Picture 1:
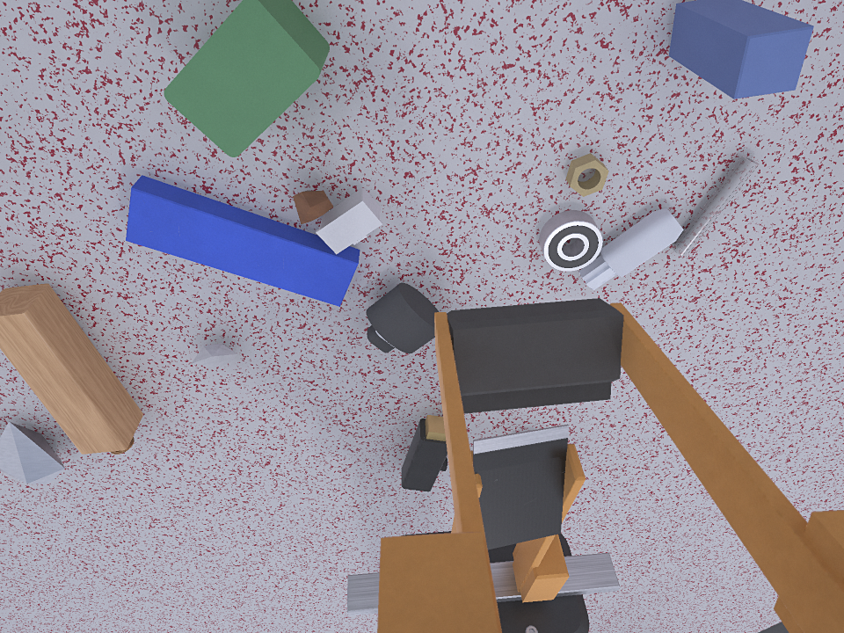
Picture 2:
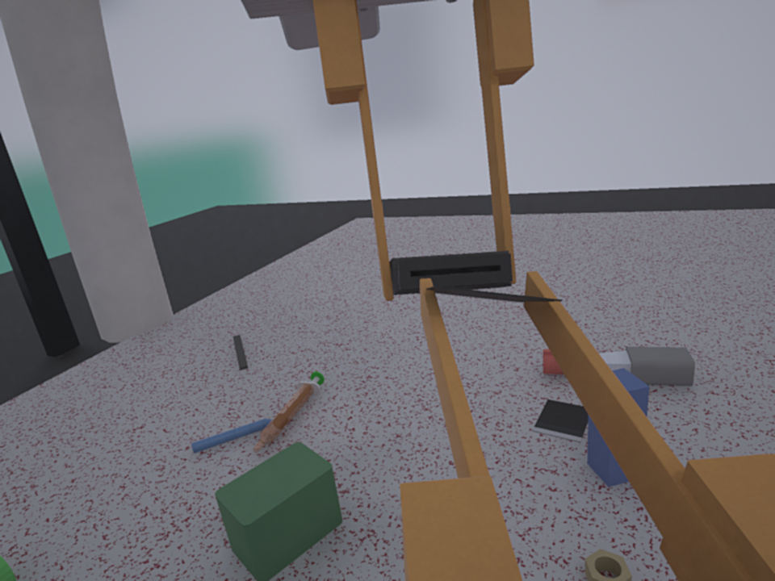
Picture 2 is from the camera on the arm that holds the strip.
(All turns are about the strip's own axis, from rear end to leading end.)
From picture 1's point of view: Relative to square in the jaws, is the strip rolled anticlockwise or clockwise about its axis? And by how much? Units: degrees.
10 deg anticlockwise
